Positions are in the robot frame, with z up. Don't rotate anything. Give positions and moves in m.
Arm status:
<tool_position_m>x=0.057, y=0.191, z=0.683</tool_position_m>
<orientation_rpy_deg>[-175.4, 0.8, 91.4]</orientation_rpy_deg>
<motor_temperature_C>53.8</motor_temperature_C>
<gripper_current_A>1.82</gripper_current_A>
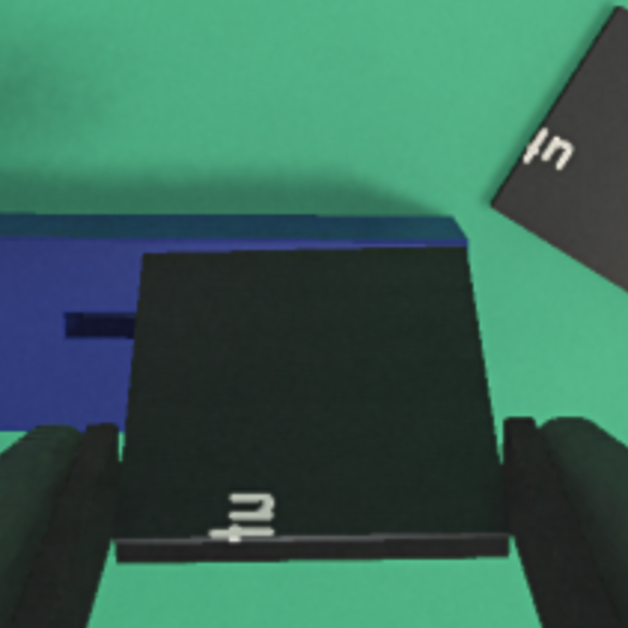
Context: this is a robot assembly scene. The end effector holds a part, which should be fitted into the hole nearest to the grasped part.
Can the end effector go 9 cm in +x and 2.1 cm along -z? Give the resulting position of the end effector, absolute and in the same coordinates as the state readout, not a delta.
x=0.147, y=0.191, z=0.662
